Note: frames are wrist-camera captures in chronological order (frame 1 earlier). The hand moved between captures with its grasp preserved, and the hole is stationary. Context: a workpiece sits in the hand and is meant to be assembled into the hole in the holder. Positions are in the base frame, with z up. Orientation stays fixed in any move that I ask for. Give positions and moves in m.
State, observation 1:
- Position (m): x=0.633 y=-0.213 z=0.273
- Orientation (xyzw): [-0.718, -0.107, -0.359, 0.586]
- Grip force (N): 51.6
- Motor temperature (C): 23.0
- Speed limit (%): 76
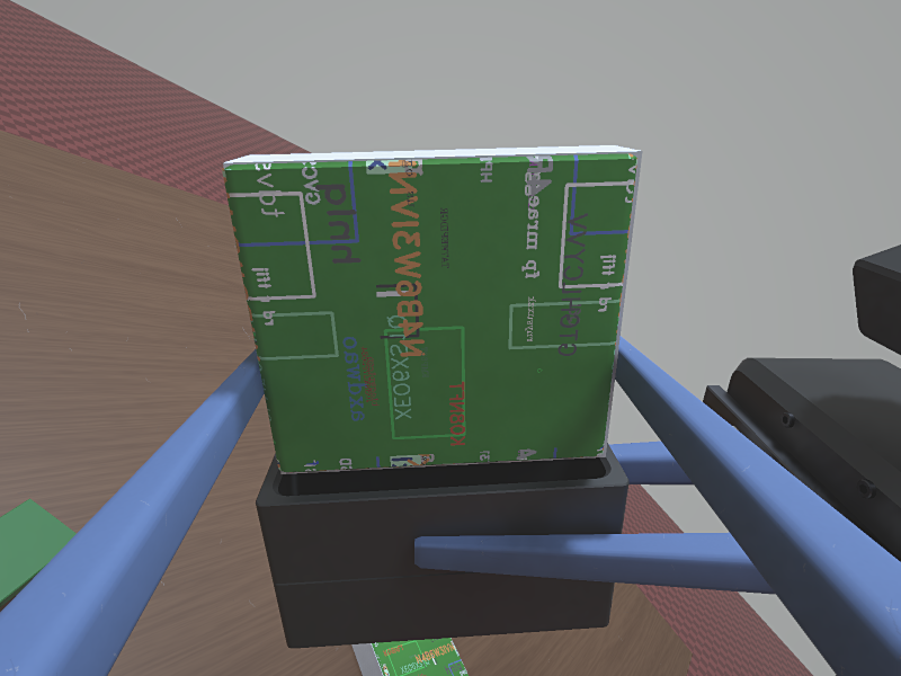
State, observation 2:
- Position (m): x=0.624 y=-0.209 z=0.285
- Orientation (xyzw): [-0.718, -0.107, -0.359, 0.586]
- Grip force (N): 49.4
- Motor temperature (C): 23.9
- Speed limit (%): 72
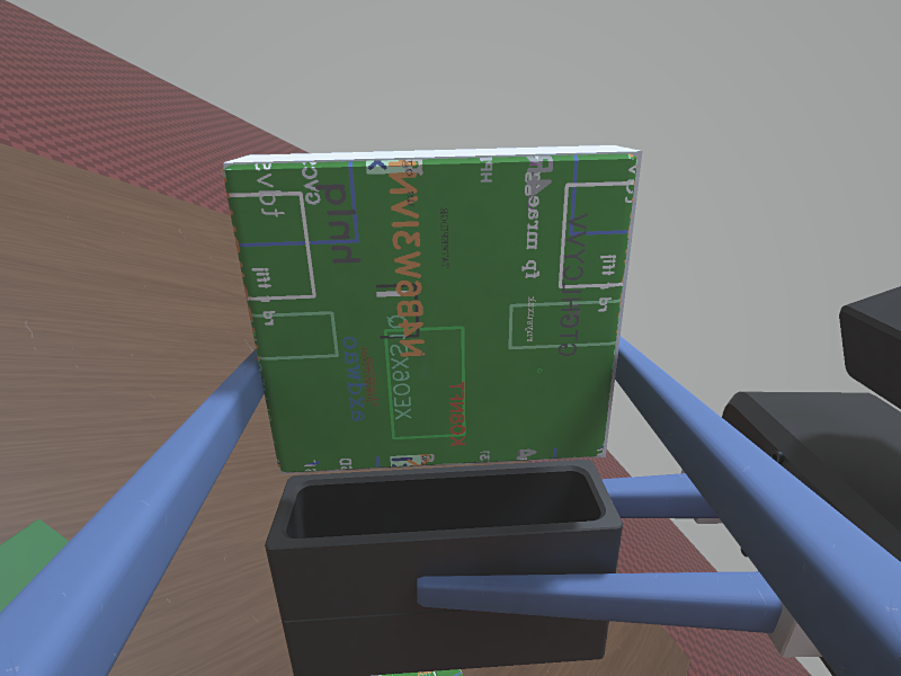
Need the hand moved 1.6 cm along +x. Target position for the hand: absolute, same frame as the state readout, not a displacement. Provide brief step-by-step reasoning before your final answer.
Now at x=0.624 y=-0.209 z=0.285
Move by x=0.016 y=0.000 z=0.000
x: 0.624 + 0.016 = 0.640
y: -0.209 + 0.000 = -0.209
z: 0.285 + 0.000 = 0.285
Final answer: x=0.640 y=-0.209 z=0.285
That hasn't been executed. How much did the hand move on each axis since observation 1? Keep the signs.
x=-0.009 y=0.004 z=0.012
